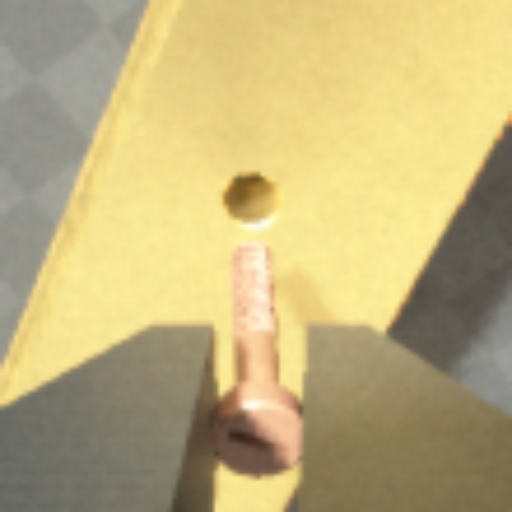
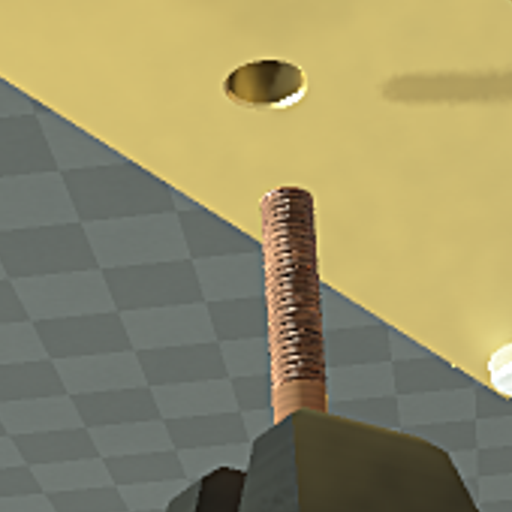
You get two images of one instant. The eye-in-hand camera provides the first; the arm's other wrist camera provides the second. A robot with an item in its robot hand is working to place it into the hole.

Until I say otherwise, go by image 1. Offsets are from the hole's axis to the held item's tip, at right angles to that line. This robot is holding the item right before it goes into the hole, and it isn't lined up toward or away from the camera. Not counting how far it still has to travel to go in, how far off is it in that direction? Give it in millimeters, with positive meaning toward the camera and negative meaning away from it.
-1 mm
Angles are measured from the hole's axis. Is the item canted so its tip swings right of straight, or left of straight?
Left
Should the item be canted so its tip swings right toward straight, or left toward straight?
Right
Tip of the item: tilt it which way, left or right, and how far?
2° to the right
